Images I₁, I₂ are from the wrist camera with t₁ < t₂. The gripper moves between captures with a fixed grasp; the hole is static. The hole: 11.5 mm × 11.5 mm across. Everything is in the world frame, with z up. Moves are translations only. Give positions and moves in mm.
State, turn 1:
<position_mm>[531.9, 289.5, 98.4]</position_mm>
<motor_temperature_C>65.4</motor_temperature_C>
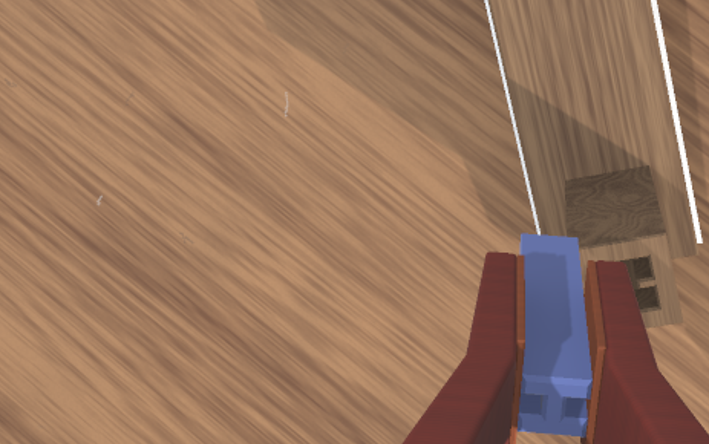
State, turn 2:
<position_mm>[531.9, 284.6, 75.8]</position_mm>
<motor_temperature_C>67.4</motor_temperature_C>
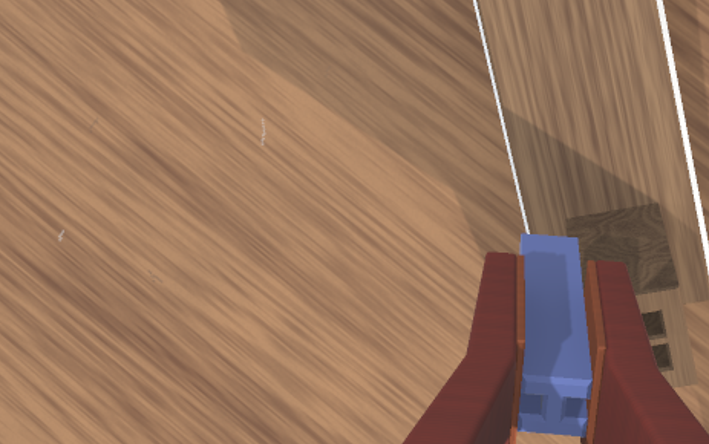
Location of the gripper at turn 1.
[531.9, 289.5, 98.4]
